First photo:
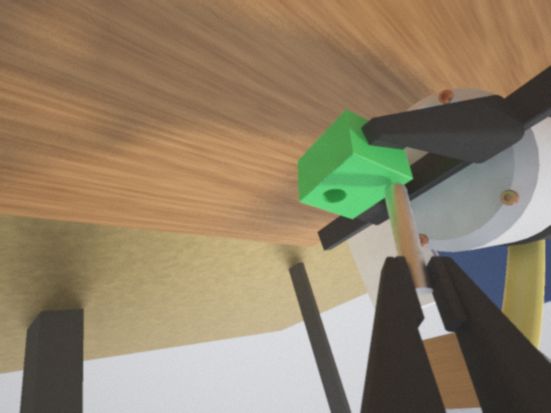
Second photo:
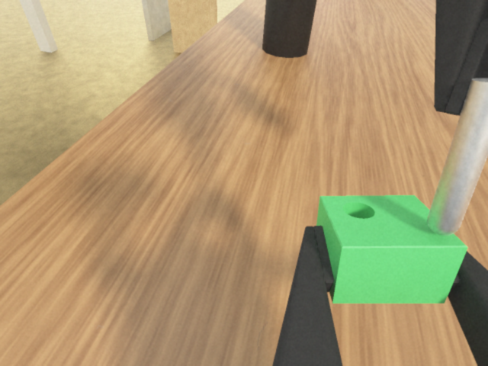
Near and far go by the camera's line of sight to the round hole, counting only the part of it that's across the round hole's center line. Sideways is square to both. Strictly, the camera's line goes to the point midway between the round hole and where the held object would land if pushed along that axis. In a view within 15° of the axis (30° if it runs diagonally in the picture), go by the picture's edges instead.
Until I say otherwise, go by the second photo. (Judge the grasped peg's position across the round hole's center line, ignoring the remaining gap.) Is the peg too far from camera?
No
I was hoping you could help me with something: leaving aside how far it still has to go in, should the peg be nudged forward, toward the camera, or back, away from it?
back
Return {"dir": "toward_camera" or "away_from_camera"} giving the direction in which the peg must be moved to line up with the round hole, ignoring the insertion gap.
{"dir": "away_from_camera"}
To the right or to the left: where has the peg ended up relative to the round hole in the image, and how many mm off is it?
To the right, 16.5 mm
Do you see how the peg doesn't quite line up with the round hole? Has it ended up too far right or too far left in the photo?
It's ended up too far right.
